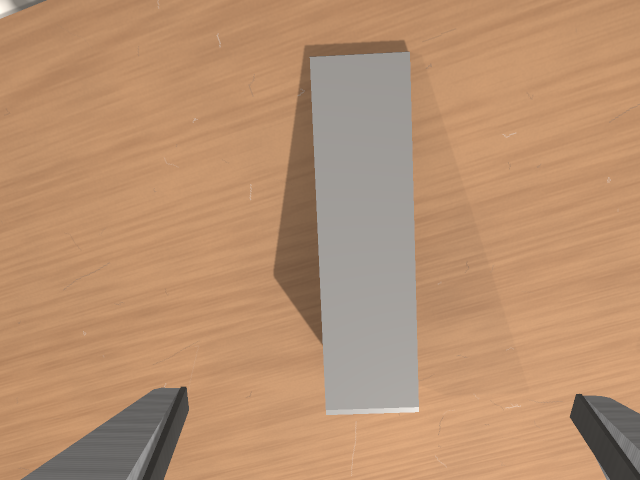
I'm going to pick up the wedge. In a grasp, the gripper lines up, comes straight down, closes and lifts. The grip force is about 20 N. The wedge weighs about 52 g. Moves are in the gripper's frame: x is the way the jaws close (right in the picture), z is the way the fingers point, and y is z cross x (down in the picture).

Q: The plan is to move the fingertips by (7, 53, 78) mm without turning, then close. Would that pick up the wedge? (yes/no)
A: yes

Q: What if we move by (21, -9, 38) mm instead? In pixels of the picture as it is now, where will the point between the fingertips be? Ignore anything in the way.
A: (457, 252)

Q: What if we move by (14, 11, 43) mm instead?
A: (413, 317)
